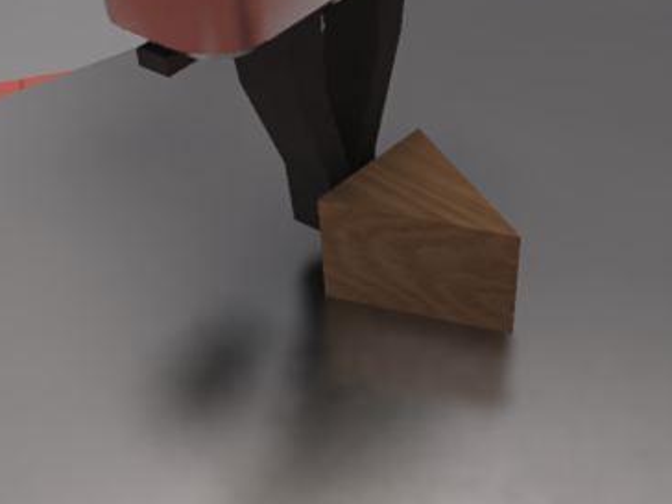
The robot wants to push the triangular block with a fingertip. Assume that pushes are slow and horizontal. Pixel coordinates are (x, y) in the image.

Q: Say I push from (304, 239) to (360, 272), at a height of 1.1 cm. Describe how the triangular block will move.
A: It slides, and turns counterclockwise by about 15° (seen from above).
